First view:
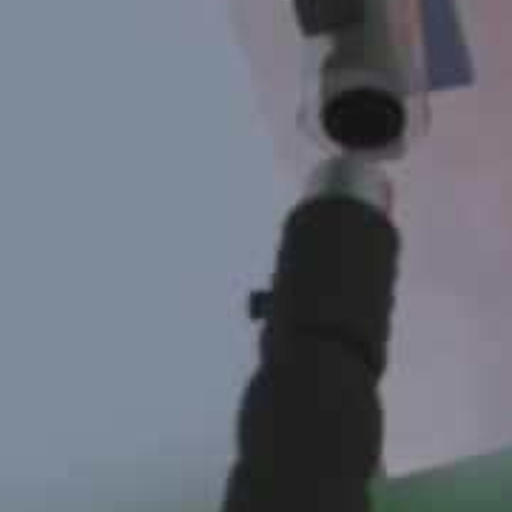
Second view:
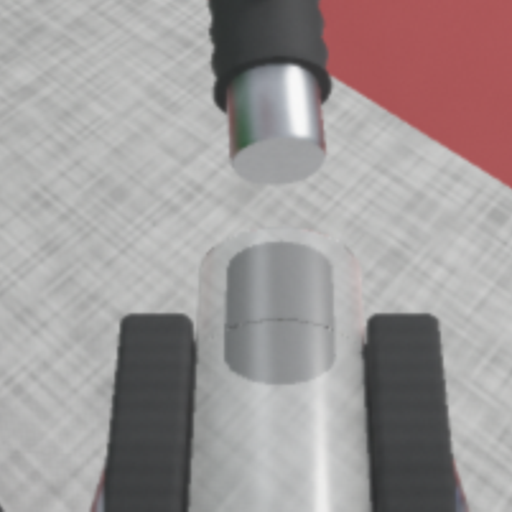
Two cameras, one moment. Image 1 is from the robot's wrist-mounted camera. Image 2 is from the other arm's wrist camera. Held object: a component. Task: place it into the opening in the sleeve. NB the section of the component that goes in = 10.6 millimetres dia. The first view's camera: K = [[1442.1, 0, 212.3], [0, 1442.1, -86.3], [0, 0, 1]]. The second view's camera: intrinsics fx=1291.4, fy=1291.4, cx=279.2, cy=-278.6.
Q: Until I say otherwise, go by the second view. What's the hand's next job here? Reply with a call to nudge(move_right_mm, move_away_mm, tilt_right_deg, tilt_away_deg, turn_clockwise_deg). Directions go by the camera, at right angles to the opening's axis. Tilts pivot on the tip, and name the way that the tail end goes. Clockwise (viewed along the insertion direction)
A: nudge(0.1, 2.1, 5, 7, 0)
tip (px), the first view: (349, 188)
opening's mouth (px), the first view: (363, 119)
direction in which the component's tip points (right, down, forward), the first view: [0.19, -0.51, 0.84]
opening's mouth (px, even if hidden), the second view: (279, 272)
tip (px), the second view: (279, 161)
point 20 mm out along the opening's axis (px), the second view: (279, 111)
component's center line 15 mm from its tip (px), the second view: (268, 44)
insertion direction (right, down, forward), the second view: [0.00, 0.58, -0.82]
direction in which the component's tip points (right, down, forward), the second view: [0.08, 0.67, -0.74]
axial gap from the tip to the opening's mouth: 11.7 mm
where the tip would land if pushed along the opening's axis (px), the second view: (278, 260)
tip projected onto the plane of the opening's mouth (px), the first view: (347, 122)
